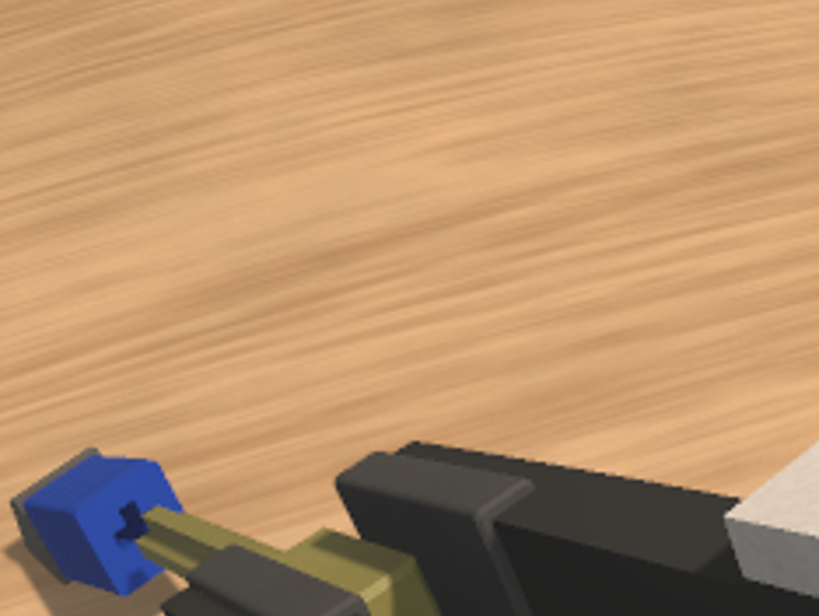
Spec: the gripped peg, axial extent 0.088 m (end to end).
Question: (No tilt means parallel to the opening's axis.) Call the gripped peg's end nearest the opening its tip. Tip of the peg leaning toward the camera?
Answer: No
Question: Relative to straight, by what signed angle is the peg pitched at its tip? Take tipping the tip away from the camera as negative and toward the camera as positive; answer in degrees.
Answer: -7°
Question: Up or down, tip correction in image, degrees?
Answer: Down 4°
